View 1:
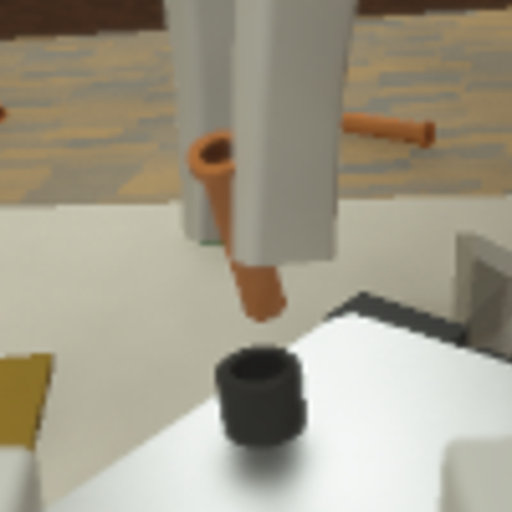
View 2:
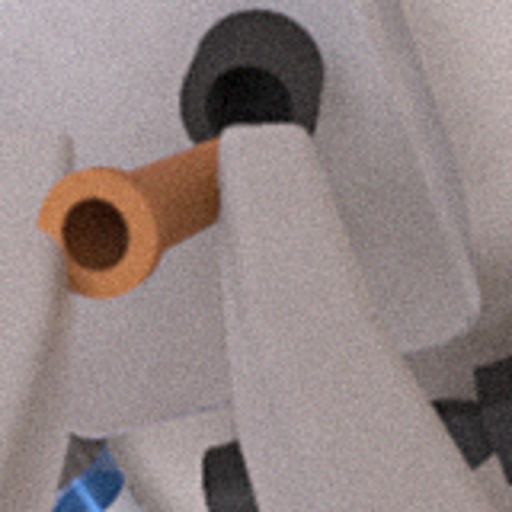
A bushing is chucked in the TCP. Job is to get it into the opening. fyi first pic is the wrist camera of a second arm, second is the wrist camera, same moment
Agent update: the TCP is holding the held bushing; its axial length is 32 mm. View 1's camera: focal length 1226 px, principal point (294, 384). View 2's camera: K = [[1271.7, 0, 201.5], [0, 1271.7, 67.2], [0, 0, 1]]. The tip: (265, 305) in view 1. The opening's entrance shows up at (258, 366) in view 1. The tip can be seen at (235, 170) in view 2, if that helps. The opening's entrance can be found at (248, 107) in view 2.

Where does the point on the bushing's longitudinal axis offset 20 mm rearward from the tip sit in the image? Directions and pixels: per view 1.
(237, 215)
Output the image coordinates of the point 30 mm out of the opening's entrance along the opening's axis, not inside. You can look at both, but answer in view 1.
(238, 201)
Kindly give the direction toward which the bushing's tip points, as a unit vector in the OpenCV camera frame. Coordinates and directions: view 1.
[0.19, 0.63, 0.75]
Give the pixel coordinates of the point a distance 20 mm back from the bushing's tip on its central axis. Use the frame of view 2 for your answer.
(158, 205)
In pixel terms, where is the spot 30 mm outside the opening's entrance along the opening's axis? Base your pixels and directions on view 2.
(212, 234)
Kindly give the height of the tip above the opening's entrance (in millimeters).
10.9
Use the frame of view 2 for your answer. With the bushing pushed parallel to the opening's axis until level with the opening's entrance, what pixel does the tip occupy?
(246, 129)
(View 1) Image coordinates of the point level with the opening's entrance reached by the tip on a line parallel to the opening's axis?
(271, 362)
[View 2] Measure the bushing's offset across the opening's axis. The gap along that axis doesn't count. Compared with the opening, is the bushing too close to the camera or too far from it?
Too far
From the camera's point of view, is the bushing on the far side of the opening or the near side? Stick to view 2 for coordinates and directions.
The far side
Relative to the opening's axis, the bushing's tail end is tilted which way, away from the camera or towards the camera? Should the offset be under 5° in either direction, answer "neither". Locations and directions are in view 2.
Towards
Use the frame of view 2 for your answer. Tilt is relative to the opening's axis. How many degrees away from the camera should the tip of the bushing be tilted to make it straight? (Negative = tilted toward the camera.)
-11°
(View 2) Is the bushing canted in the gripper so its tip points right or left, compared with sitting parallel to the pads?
Right
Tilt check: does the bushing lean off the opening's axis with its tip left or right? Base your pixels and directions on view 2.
Right
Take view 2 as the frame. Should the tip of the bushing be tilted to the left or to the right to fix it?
The tip should be tilted to the left.
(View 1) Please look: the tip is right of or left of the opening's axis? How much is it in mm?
2.3 mm right
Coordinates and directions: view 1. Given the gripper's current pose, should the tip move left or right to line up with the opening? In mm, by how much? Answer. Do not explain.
2.3 mm left
